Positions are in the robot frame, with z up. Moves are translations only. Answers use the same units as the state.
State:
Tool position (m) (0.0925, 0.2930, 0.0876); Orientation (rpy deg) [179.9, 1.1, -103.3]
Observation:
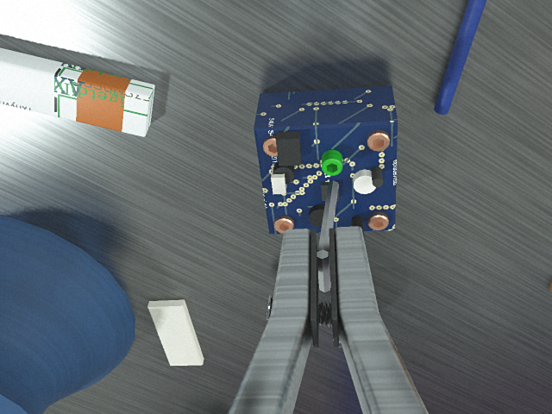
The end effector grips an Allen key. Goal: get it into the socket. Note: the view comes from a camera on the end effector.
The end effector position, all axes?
(0.0925, 0.2930, 0.0876)
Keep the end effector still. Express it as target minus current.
(0.0000, 0.0000, 0.0000)
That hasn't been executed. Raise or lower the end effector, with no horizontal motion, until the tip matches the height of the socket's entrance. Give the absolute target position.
(0.0925, 0.2930, 0.0833)
